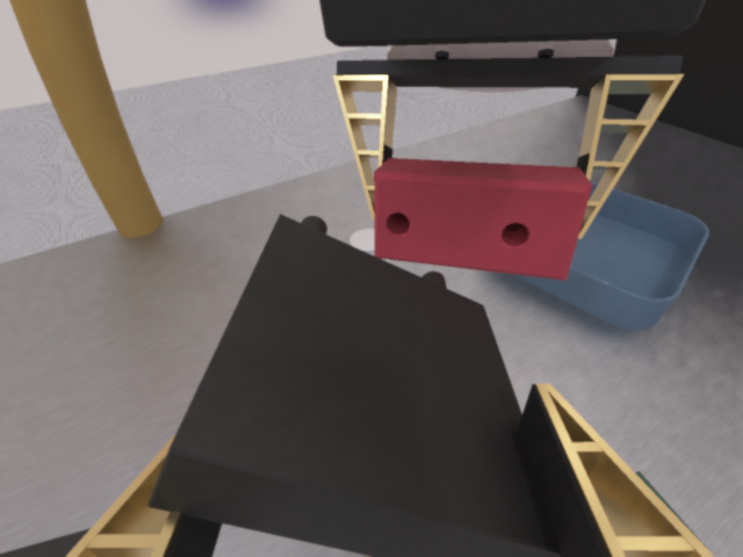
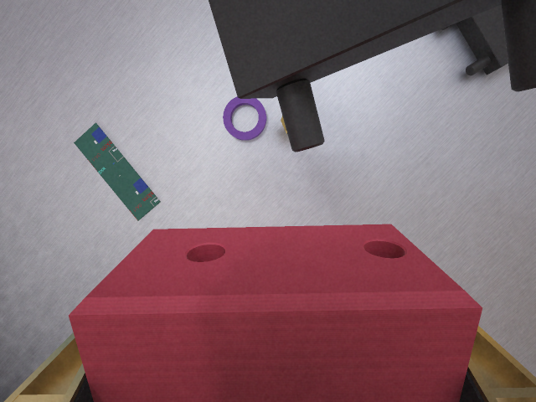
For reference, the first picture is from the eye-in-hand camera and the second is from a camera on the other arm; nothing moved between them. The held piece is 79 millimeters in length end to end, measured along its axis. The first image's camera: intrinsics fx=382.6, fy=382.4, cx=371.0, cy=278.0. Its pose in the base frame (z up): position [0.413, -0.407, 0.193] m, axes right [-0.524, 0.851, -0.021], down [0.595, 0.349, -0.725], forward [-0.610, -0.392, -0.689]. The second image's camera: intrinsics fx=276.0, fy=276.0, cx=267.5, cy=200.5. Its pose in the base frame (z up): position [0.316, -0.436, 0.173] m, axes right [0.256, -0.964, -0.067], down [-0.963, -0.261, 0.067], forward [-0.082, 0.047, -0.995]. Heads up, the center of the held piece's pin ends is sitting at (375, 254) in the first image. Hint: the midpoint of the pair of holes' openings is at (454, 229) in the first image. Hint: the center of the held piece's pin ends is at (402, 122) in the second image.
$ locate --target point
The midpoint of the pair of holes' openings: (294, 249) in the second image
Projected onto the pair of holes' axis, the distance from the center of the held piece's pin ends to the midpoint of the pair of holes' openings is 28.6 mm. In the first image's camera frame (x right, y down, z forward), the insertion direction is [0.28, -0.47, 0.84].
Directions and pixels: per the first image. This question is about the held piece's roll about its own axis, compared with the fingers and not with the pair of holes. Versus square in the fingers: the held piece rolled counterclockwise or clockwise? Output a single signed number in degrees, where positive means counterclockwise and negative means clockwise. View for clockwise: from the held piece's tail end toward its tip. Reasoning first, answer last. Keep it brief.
Across its tip, its midline runs from (301, 221) to (442, 284)
Square in the fingers, that would run from (297, 256) to (455, 253)
So it's rolled about 29° clockwise
Answer: -29

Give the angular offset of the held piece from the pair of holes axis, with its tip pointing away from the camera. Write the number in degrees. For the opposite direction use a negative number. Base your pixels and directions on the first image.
-1

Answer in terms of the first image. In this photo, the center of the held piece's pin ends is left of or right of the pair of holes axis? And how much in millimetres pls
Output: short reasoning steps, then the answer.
Tip at (375, 254), pair of holes at (454, 229)
Gap along the axis ≈ 28.6 mm
Pushed straight in, it lands at (395, 223)
Its miss has a component of 56.1 px left
Scale that way ≈ 2.68 px/mm
Offset = 56.1 / 2.68 = 20.9 mm
Answer: Left, 20.9 mm

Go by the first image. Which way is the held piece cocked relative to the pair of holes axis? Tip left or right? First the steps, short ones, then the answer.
Tip at (375, 254)
50 mm back along its center line: (374, 379)
If it were straight, that would be at (311, 356)
The difference has a component of 66.7 px right
At about 4.76 px/mm, that's 66.7 / 4.76 = 14.0 mm
Its tail end leans asin(14.0 / 50) = 16° that way, so its tip points left
Answer: Left

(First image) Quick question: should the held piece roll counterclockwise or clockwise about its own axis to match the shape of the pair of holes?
Counterclockwise

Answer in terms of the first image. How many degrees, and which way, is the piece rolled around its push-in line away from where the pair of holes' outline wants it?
29° clockwise.

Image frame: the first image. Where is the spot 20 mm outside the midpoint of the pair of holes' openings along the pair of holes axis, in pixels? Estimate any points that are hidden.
(448, 252)

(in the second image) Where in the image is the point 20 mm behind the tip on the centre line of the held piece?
(382, 18)

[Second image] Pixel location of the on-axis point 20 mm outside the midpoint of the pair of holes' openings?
(295, 166)

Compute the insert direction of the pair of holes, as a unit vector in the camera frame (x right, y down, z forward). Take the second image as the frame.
[0.03, 0.95, 0.30]

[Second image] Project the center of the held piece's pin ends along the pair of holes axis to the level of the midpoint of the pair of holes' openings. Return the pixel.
(388, 248)

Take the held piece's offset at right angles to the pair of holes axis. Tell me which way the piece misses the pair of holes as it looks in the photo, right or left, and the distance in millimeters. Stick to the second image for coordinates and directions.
Right, 21.3 millimeters

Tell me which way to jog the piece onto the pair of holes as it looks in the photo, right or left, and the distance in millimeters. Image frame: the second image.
Left, 21.3 millimeters

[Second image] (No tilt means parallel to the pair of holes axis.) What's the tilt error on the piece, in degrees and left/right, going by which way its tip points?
16° right
